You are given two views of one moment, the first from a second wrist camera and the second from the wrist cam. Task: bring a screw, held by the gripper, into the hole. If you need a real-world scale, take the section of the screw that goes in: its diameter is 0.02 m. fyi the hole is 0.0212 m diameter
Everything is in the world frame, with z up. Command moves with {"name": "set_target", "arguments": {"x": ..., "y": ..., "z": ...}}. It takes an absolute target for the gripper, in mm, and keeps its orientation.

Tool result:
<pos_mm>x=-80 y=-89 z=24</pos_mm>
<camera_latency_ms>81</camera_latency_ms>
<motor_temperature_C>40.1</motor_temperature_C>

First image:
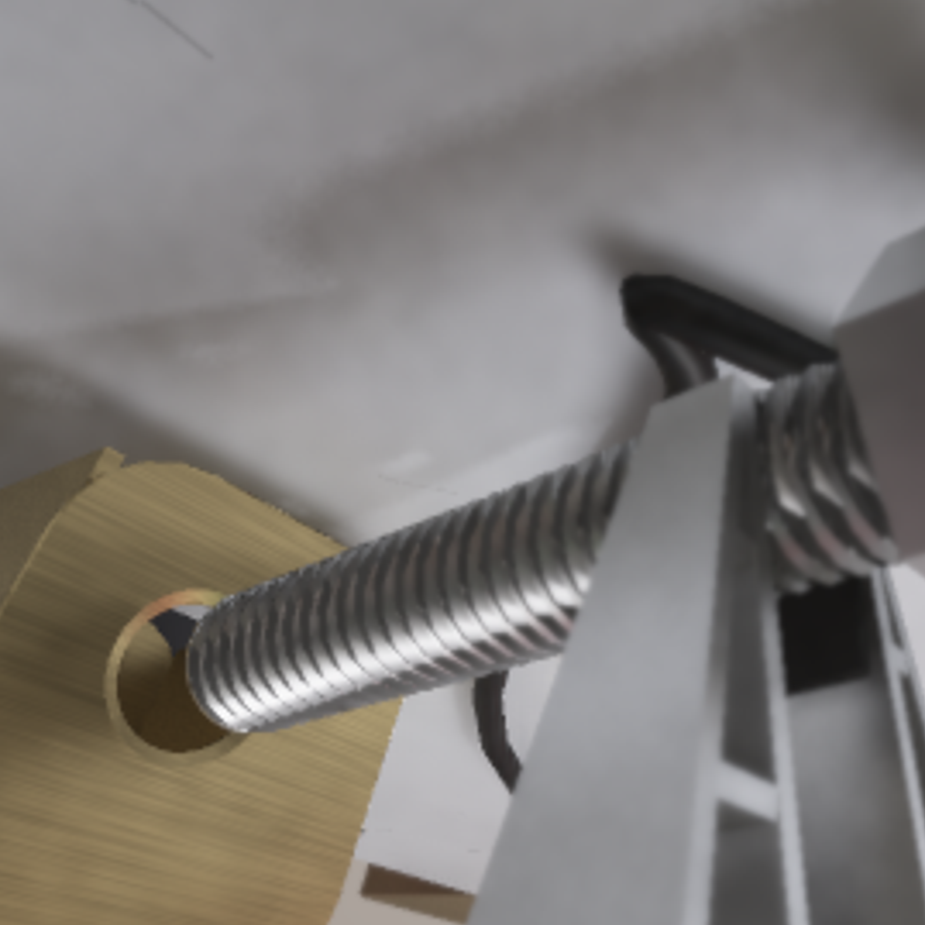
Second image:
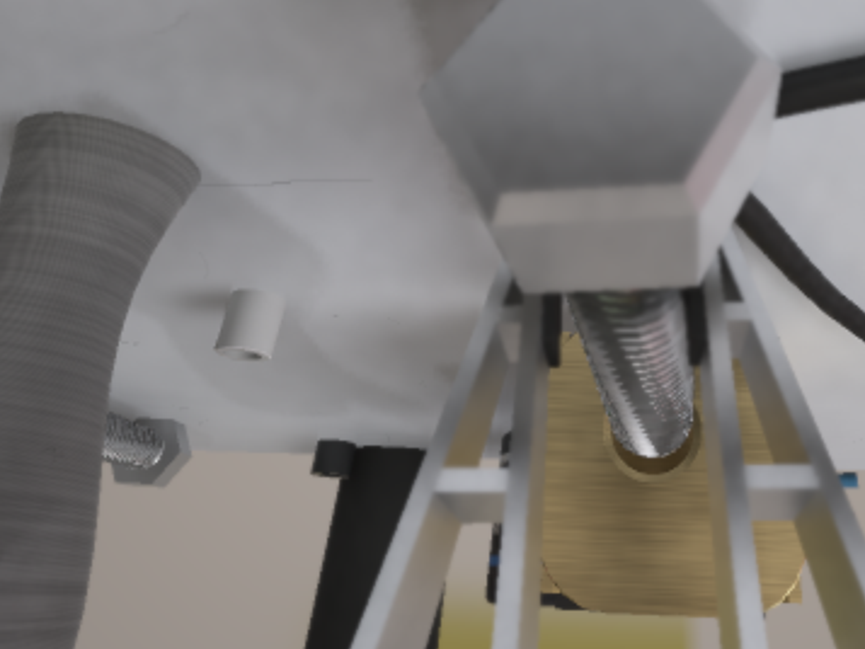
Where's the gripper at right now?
x=-80 y=-89 z=24
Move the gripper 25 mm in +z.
{"name": "set_target", "arguments": {"x": -80, "y": -89, "z": 49}}
